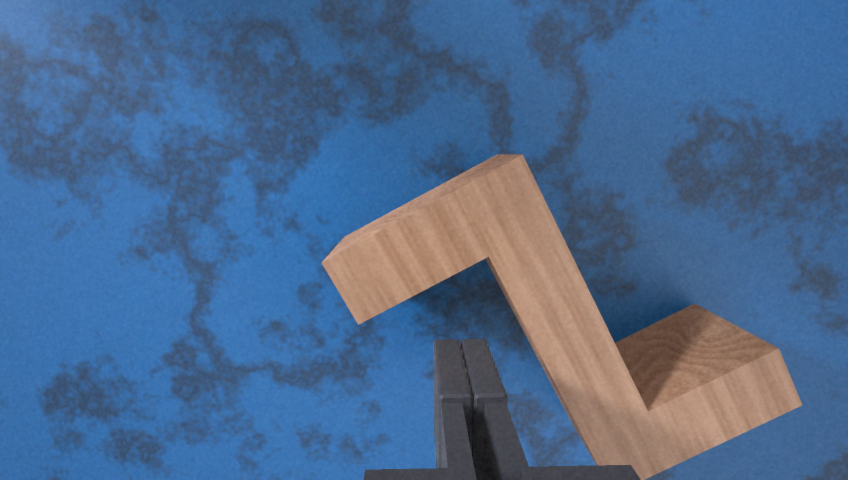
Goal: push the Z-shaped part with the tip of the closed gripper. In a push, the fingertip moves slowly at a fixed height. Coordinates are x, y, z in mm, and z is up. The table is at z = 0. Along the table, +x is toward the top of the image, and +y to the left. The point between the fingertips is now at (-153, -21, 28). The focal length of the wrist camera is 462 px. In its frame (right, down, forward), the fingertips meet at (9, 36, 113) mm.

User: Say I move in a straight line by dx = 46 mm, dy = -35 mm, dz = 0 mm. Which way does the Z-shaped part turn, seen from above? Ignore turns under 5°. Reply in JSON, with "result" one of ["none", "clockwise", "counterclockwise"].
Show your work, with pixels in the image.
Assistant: The push goes from (459, 387) to (614, 197).
In the image, it goes mostly up.
The center of mass is at (550, 312). Projected to the push's height, it's at (564, 328).
The push's line passes left of the center of mass.
Pushing up, left of the center of mass, turns it clockwise.
Answer: {"result": "clockwise"}

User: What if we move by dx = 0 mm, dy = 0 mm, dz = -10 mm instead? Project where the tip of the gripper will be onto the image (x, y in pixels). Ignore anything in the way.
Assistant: (456, 368)

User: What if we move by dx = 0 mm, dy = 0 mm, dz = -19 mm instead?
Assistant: (453, 354)
